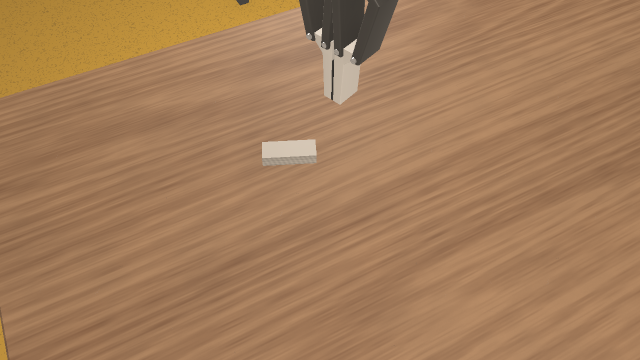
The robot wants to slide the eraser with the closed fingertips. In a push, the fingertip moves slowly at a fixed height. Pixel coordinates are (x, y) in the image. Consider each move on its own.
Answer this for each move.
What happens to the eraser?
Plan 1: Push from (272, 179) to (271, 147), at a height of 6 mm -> It slides, and turns clockwise by about 50° (seen from above).
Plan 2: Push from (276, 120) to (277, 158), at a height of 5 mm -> It slides, and turns counterclockwise by about 45° (seen from above).
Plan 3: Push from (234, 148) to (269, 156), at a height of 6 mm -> It slides, and turns counterclockwise by about 5° (seen from above).
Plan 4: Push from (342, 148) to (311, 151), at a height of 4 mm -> It slides along with almost no turn.
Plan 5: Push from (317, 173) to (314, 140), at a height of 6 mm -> It slides, and turns counterclockwise by about 50° (seen from above).
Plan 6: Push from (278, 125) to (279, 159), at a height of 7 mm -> It slides, and turns counterclockwise by about 45° (seen from above).
